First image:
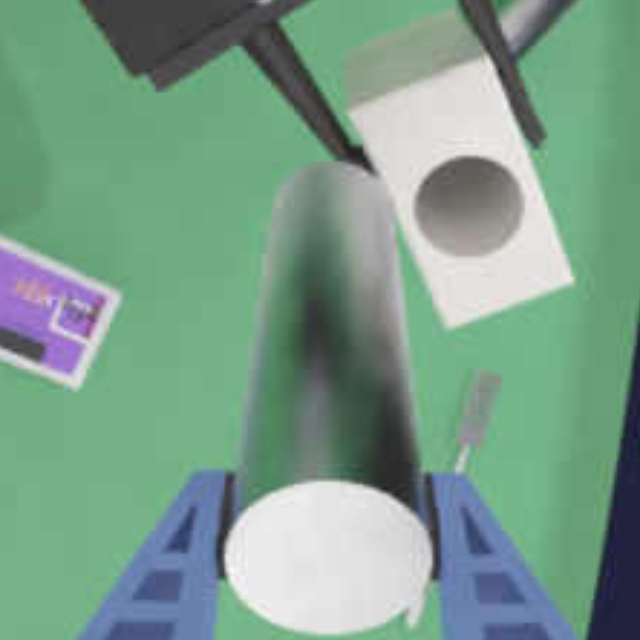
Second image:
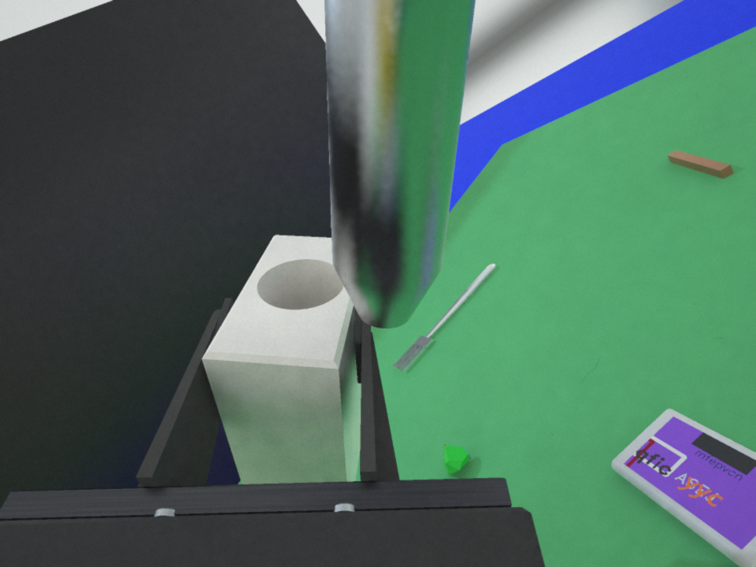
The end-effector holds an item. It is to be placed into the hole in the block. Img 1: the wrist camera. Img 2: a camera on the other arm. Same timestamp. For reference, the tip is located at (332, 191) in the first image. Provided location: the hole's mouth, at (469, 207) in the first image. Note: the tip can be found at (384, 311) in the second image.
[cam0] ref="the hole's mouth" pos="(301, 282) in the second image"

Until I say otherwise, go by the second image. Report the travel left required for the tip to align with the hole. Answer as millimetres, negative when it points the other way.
22
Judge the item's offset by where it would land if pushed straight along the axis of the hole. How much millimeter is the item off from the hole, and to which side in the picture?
22 mm to the right
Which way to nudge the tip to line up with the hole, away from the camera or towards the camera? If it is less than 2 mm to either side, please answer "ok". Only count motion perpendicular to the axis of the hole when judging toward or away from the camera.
Away
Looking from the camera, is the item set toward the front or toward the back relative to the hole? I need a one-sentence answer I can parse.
It is set toward the front.
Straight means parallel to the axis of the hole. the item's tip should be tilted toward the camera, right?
no
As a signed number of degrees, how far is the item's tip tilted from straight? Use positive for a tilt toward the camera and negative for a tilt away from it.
+2°
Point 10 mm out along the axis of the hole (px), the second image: (297, 253)
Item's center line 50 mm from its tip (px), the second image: (394, 102)
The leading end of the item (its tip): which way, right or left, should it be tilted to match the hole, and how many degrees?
Right, 2°
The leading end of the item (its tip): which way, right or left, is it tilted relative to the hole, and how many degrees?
Left, 2°
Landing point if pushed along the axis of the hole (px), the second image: (384, 328)
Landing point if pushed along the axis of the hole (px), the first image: (332, 183)
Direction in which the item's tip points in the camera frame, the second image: [-0.03, 0.83, 0.55]
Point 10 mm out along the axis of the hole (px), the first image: (475, 223)
